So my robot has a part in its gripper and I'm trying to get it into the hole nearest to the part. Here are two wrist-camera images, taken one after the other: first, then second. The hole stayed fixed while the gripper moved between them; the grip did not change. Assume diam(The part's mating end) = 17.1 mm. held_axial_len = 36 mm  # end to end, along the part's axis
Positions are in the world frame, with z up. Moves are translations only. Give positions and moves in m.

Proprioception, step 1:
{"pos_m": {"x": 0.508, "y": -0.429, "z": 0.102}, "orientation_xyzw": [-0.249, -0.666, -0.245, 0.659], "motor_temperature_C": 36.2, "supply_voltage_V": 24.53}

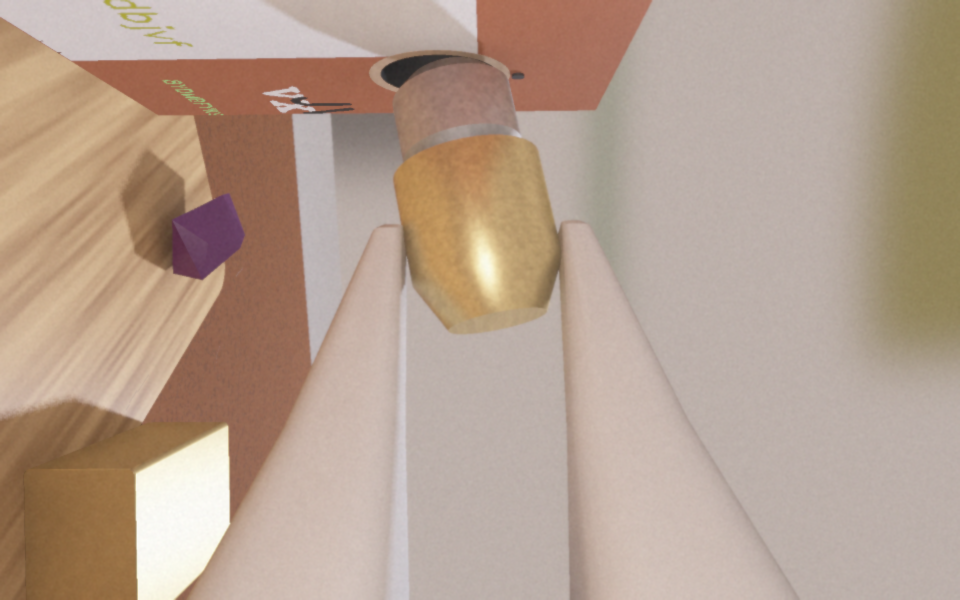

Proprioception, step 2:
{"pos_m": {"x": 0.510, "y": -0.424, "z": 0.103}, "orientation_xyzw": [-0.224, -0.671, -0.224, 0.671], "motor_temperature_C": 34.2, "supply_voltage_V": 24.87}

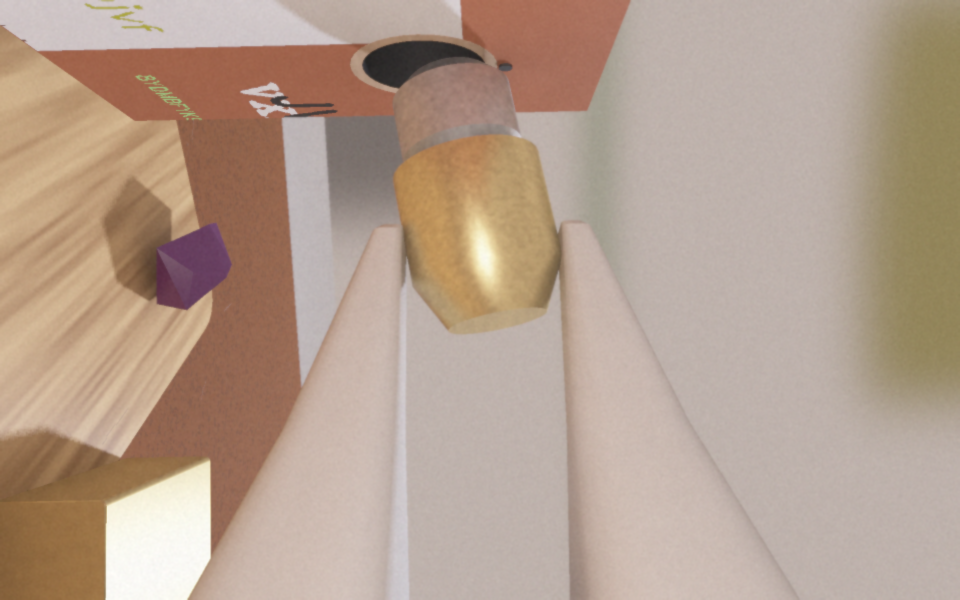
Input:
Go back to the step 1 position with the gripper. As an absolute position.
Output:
{"x": 0.508, "y": -0.429, "z": 0.102}
